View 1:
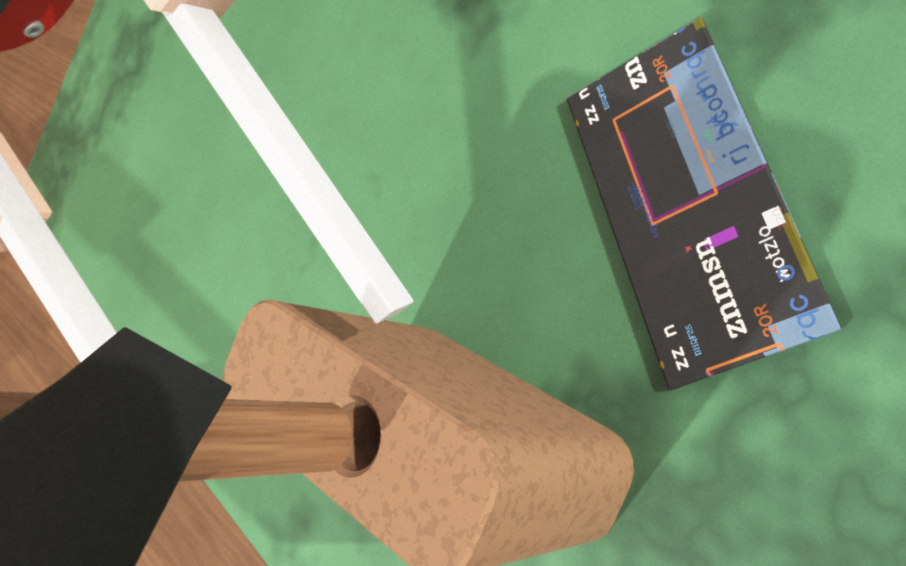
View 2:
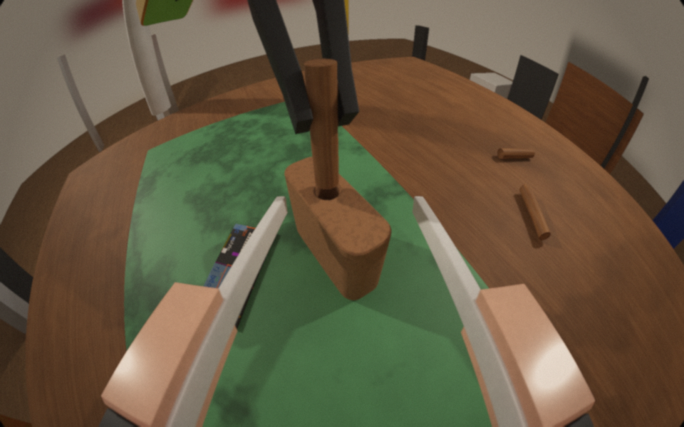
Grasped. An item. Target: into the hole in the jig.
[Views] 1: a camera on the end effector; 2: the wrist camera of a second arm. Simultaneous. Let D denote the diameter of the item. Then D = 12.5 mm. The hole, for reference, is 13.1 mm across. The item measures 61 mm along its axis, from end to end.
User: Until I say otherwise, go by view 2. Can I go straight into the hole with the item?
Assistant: Yes. It's lined up and straight, so guide it straight in.
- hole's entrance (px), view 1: (350, 436)
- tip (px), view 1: (326, 436)
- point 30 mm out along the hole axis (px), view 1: (218, 436)
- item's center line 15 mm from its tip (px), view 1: (262, 437)
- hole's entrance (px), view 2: (327, 190)
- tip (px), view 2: (327, 181)
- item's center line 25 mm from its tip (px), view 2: (324, 140)
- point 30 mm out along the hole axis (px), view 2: (324, 142)
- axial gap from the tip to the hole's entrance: 6.3 mm
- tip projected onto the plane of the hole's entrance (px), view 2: (327, 189)
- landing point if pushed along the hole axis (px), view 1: (351, 436)
